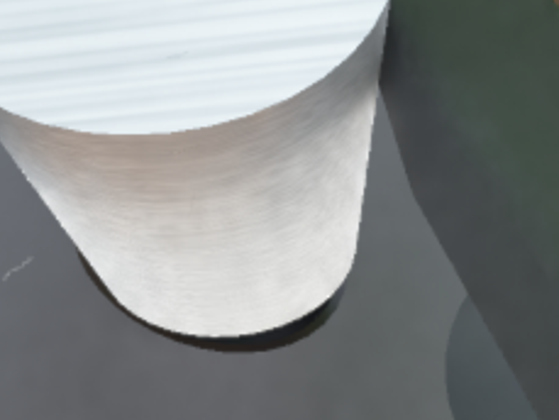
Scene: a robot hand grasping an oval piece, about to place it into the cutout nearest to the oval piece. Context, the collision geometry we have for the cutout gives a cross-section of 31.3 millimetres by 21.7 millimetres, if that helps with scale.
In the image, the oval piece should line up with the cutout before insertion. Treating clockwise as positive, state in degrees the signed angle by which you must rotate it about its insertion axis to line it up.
+25°
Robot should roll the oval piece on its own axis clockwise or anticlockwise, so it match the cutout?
clockwise
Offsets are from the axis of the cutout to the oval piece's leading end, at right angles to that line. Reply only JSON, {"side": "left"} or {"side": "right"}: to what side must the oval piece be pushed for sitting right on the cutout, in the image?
{"side": "left"}
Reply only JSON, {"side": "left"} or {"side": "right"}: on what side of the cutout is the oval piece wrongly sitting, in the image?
{"side": "right"}
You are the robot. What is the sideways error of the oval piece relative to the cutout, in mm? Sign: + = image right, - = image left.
+2.0 mm
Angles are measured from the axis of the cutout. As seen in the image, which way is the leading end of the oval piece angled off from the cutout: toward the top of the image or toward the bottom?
bottom
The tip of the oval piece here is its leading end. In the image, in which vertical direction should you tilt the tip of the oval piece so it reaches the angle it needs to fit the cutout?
Up
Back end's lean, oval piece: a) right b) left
b
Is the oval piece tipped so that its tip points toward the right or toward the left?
Its tip points toward the right.
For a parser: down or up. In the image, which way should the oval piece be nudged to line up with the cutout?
up
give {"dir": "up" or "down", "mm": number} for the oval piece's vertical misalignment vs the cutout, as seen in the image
{"dir": "down", "mm": 1.0}
